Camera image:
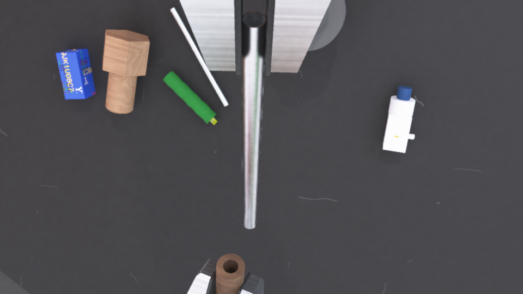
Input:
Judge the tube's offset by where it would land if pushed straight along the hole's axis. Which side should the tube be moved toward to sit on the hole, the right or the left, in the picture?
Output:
left
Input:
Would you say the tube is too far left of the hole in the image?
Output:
No
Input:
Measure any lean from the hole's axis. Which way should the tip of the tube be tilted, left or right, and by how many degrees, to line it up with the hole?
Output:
Left, 3 degrees
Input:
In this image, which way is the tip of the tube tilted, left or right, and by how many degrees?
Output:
Right, 3 degrees
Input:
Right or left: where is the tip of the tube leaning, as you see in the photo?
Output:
right
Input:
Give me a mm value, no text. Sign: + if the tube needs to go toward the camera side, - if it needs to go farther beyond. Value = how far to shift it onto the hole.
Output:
1.9
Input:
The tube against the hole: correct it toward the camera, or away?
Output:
toward the camera
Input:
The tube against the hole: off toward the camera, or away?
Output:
away
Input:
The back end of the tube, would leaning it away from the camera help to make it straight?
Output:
Yes
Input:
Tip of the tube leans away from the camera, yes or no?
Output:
Yes
